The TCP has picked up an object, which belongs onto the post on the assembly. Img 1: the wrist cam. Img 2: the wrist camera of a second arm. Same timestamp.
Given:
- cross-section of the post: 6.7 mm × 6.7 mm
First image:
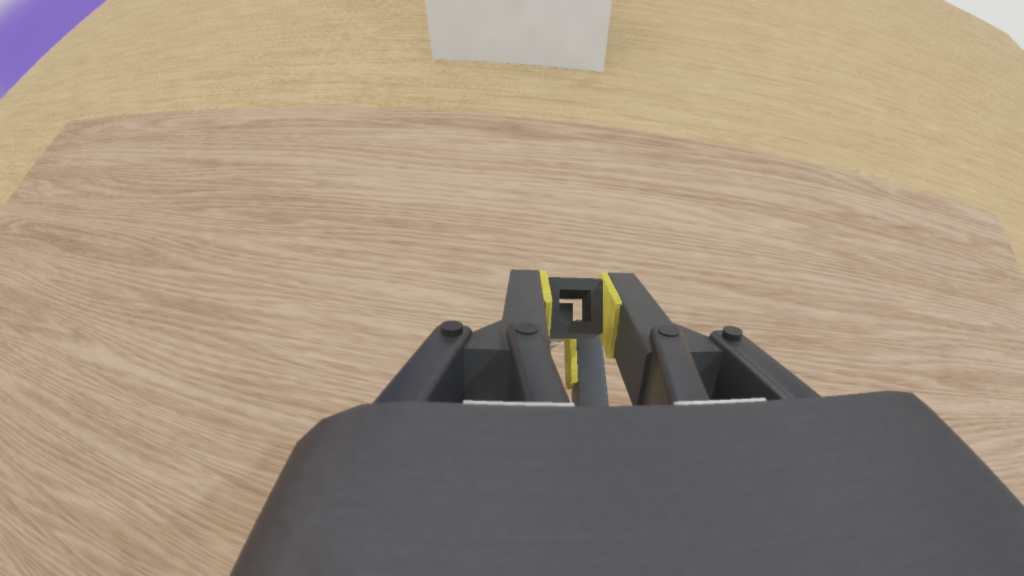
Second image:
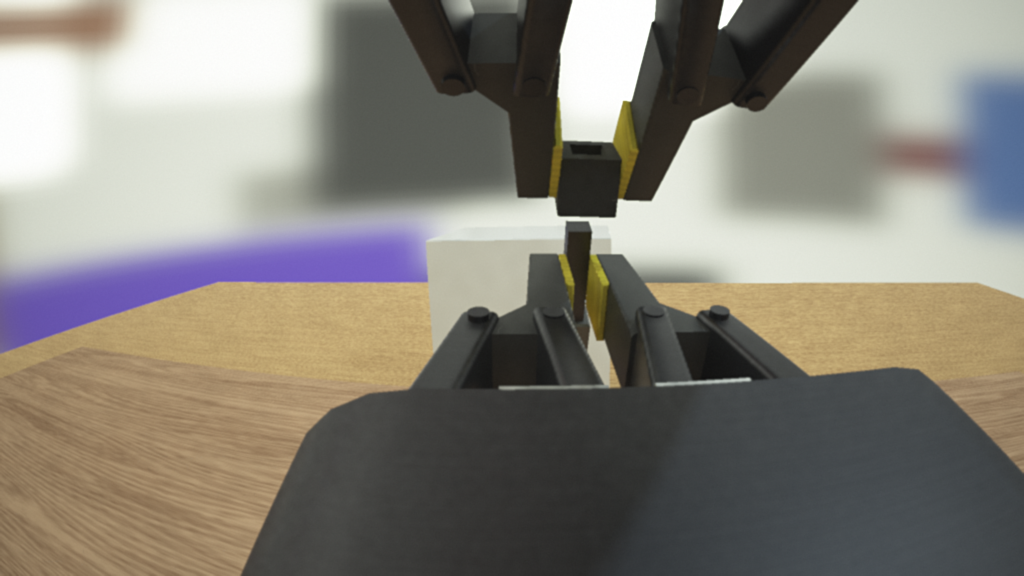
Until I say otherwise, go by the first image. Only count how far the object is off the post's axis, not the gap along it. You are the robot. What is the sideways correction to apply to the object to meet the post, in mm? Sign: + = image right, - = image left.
-0.8 mm
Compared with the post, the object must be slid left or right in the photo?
Left
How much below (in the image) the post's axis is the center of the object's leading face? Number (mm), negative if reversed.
1.0
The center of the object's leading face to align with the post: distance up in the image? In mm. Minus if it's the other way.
1.0
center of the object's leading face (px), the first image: [567, 313]
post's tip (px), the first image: [562, 313]
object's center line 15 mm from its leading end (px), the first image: [575, 305]
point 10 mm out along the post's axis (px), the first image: [566, 308]
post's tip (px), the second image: [578, 226]
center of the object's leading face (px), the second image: [583, 205]
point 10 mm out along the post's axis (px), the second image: [581, 192]
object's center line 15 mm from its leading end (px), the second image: [587, 152]
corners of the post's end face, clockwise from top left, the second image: [565, 220], [588, 220], [592, 231], [568, 231]
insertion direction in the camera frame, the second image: [0.00, 0.84, 0.54]
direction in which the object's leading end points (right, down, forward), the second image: [0.00, 0.84, 0.54]
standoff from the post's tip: 6.6 mm
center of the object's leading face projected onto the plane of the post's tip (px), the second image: [582, 227]
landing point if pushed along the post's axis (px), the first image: [565, 316]
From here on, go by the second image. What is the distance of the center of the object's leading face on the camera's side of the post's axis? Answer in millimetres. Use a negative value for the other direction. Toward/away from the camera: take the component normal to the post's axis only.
0.8
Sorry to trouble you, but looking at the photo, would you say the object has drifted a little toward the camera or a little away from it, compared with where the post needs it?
toward
